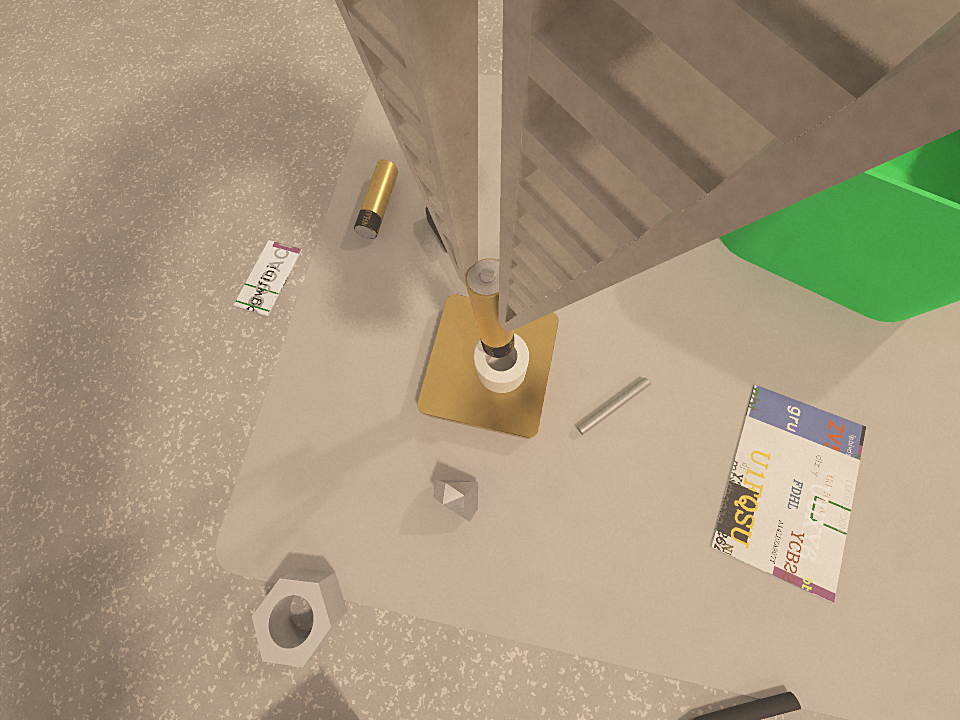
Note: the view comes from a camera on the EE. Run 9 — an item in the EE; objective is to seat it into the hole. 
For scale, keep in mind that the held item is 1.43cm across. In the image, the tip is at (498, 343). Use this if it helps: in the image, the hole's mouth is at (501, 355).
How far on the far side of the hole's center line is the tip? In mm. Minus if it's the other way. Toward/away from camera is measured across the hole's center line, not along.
3.0

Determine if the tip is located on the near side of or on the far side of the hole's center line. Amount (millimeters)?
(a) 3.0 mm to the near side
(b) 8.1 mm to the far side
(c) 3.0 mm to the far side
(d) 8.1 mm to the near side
c

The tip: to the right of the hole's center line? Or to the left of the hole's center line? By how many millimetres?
left, 1.2 mm

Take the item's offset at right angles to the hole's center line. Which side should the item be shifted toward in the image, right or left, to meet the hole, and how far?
Right, 1.2 mm

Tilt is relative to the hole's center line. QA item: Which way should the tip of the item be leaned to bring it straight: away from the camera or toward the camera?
The tip should be leaned 5.7° away from the camera.

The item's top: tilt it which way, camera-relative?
Toward the camera.

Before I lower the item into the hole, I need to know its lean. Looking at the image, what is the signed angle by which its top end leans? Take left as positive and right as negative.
2.7°

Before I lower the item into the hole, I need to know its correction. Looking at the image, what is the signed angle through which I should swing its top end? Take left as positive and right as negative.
-2.7°

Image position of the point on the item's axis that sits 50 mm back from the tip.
(487, 276)

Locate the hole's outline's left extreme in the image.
(485, 356)

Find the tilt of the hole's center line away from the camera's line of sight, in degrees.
16.5 degrees

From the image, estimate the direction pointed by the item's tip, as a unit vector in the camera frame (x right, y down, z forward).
[0.11, 0.36, 0.92]

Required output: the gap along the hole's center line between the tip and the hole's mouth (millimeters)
9.6 mm

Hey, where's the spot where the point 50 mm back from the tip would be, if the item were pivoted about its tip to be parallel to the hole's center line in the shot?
(495, 290)

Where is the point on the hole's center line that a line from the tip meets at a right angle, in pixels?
(501, 349)

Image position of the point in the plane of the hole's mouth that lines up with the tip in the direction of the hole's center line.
(498, 349)
